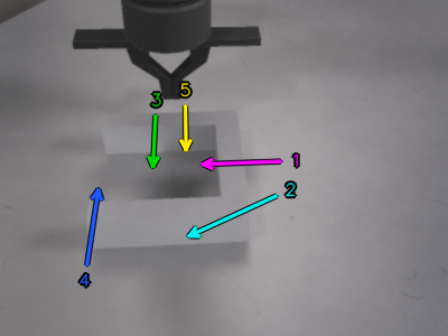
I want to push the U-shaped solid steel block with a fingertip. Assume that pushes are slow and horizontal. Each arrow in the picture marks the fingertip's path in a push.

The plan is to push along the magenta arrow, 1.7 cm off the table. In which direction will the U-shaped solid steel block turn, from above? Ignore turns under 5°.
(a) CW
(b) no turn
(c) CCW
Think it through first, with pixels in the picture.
The push goes from (280, 161) to (203, 164).
In the picture, it goes mostly left.
The center of mass is at (188, 172). Projected to the push's height, it's at (187, 164).
The push's line passes through the center of mass.
Pushing left, through the center of mass, slides it with almost no turn.
Answer: b
